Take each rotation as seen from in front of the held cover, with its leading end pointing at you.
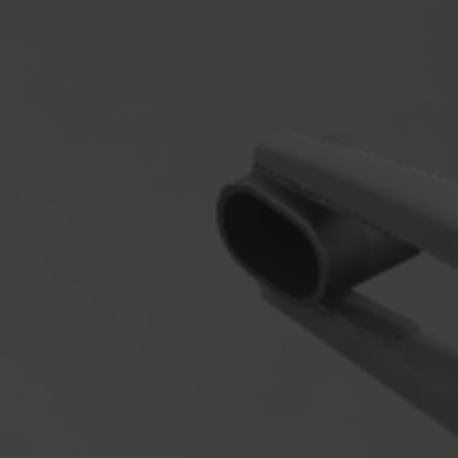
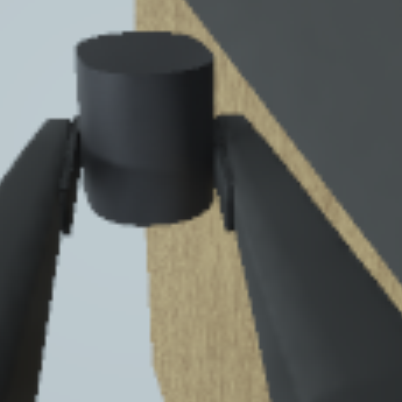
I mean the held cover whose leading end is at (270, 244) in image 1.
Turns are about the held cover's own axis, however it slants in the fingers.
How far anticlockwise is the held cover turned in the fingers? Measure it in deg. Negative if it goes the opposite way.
-11

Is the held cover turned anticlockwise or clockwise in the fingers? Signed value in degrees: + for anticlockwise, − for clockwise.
-11
